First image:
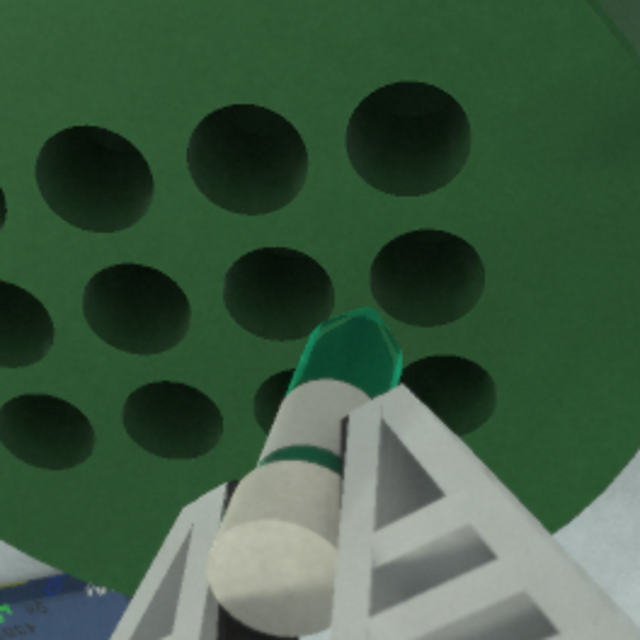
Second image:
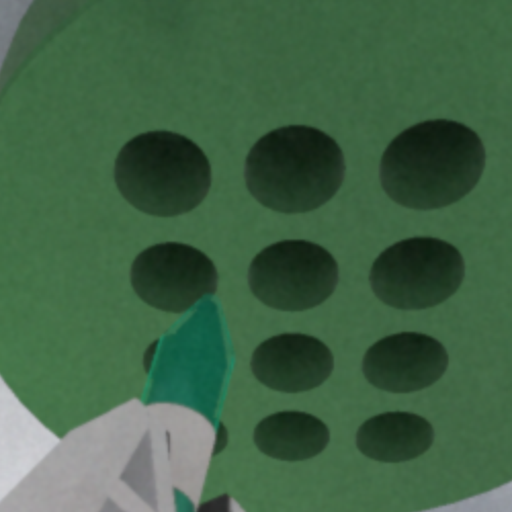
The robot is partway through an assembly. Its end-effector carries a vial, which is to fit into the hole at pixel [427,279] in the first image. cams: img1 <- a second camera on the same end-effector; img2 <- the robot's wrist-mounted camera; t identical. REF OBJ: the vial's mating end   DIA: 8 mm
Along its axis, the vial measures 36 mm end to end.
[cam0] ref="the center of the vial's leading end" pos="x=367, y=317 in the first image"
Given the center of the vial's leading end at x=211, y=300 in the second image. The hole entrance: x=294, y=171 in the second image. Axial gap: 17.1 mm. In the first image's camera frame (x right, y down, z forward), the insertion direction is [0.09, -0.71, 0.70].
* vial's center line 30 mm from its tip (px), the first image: x=296, y=528
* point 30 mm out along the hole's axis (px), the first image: x=420, y=488
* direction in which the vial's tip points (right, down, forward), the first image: [0.21, -0.60, 0.77]
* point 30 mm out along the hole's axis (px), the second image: x=287, y=360
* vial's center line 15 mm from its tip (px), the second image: x=179, y=411
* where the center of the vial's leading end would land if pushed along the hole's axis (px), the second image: x=221, y=202
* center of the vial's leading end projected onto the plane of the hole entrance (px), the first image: x=376, y=209
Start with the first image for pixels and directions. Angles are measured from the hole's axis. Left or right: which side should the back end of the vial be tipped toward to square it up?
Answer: Right
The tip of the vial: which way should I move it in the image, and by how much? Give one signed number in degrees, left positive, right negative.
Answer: 6°
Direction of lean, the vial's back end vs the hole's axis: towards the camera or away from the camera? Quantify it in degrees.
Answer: towards, 7°
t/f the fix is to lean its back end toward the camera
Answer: false
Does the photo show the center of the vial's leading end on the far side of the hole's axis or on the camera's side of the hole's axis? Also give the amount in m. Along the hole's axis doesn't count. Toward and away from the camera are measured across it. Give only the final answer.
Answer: camera's side, 0.0075 m
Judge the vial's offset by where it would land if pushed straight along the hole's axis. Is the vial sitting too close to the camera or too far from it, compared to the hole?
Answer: Too close
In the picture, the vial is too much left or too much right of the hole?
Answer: Too much left
